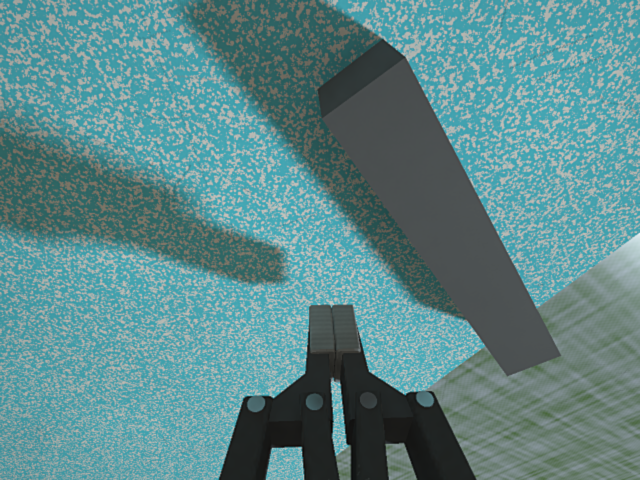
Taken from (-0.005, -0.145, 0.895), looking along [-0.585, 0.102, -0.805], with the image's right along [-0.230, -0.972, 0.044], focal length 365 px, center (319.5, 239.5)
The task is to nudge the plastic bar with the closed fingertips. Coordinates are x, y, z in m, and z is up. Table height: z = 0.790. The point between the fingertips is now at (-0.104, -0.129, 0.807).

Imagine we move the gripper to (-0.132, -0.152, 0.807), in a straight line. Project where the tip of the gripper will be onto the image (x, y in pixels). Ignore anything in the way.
(402, 355)

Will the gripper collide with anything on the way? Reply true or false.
false

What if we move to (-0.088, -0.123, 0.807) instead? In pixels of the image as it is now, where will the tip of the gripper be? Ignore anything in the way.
(302, 292)

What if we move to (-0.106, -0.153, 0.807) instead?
(396, 310)

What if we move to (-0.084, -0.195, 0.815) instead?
(539, 253)

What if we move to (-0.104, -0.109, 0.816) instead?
(275, 352)

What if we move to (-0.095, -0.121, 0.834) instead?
(301, 377)
